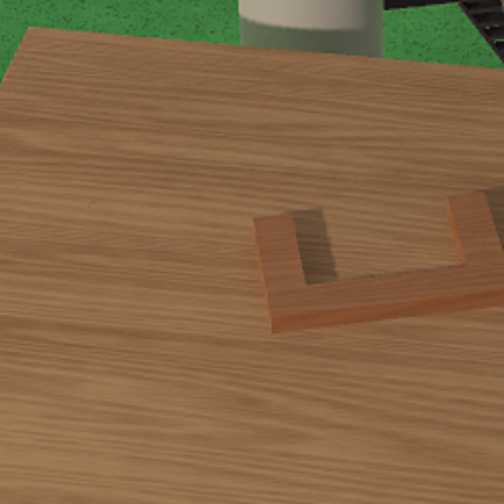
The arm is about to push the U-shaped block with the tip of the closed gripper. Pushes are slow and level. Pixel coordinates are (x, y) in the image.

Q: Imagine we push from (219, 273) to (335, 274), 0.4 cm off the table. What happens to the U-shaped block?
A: It slides along with almost no turn.
